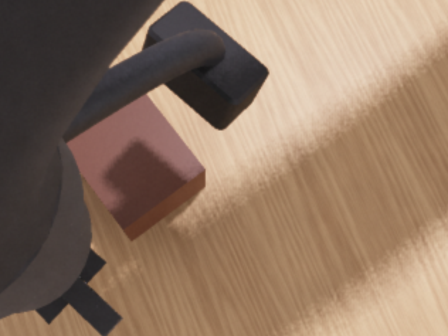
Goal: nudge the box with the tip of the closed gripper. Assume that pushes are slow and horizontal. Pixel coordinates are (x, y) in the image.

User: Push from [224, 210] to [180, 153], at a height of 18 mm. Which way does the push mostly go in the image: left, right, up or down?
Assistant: up

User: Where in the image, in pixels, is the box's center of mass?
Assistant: [134, 163]

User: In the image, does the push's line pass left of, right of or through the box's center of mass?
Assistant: Right of it

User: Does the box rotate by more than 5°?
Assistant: Yes
